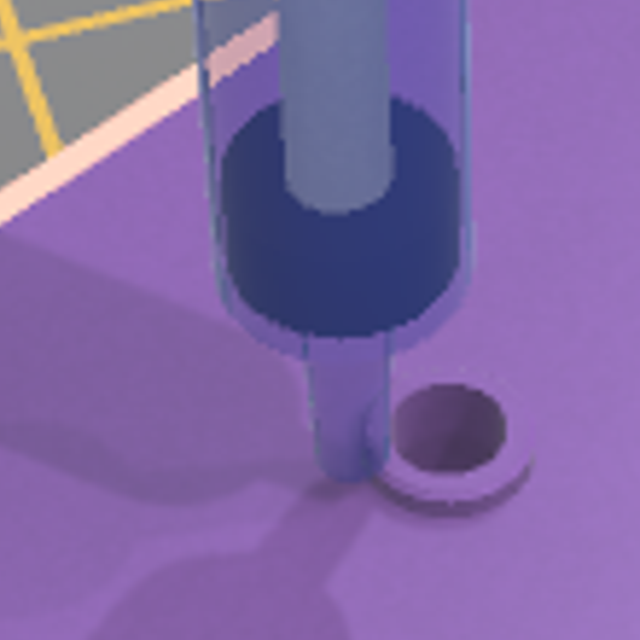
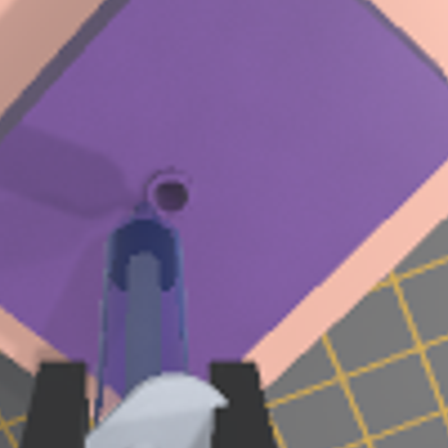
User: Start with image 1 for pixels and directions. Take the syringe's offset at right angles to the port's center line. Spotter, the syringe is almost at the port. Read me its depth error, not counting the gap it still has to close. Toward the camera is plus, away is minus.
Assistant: +2.1 mm

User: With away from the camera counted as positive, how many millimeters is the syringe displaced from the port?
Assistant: -2.1 mm

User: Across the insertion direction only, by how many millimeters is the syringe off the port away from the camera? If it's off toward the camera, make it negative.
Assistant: -2.1 mm

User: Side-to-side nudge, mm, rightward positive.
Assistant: 5.4 mm
